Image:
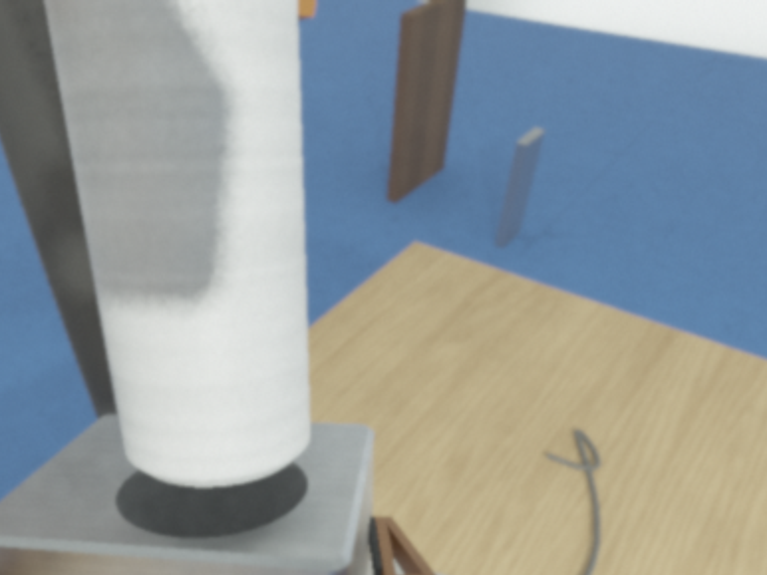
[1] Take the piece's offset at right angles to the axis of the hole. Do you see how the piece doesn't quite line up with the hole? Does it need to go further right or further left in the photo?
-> It needs to go further left.
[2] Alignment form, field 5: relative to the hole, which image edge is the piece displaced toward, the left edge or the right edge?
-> Right edge
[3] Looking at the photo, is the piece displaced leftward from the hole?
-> No
